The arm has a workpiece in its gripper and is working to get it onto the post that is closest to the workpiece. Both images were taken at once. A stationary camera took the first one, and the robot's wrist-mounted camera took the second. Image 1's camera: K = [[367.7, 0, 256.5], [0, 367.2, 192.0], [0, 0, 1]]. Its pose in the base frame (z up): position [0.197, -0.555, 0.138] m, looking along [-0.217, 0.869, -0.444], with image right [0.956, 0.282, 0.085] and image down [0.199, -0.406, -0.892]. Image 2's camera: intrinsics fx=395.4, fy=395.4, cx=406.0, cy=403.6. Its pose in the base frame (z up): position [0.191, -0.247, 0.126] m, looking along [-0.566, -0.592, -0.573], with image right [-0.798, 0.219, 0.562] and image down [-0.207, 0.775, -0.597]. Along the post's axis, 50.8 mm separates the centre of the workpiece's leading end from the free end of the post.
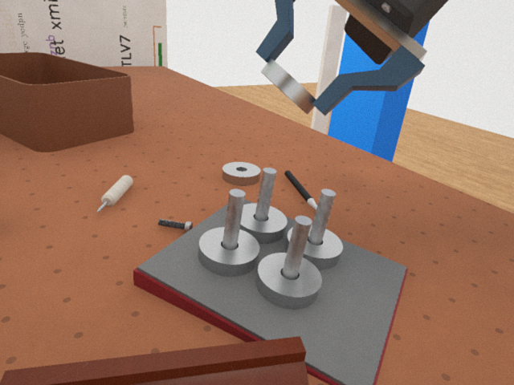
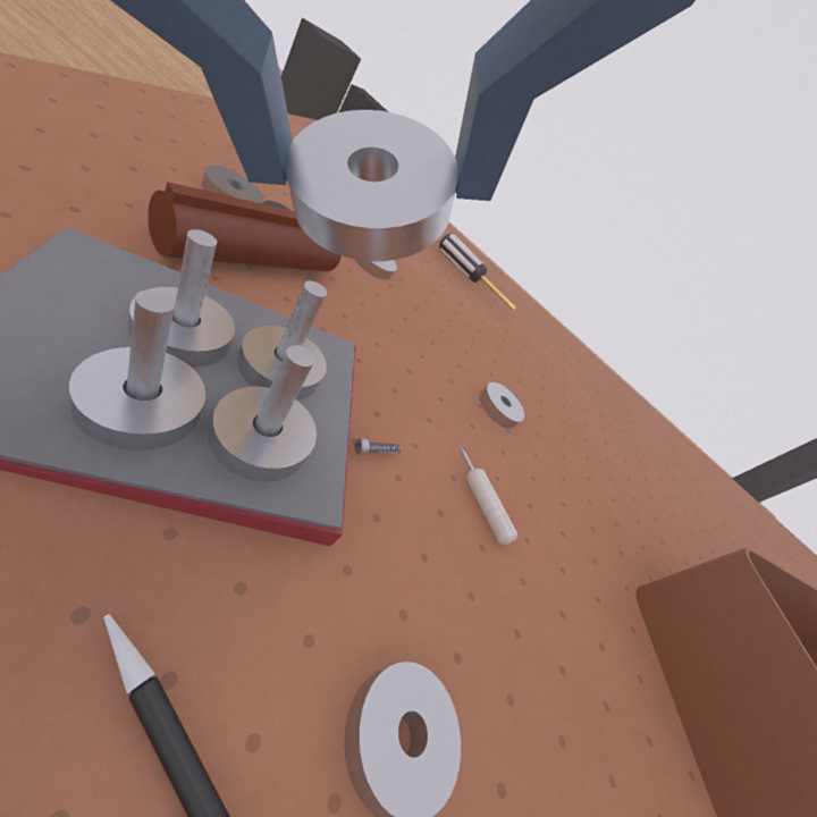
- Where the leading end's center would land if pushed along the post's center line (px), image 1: (269, 171)
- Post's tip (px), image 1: (269, 170)
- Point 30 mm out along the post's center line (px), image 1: (278, 126)

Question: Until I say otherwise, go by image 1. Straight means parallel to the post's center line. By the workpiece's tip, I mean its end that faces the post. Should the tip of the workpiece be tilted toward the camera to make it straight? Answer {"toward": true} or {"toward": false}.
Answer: {"toward": false}
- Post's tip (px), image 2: (301, 355)
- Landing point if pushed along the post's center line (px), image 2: (301, 353)
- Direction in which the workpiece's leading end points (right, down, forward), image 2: [-0.08, 0.40, 0.91]

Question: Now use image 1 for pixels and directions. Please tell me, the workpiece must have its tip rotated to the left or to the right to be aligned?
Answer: To the right.

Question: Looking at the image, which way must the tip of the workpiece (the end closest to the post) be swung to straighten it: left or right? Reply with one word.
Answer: right
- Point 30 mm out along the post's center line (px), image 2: (338, 276)
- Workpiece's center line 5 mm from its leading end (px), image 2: (373, 182)
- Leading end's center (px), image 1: (284, 93)
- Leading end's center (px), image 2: (373, 201)

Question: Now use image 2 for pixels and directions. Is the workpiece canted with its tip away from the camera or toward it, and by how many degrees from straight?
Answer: Tip away from the camera, 26°

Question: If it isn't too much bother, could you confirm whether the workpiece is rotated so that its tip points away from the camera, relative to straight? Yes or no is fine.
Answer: Yes
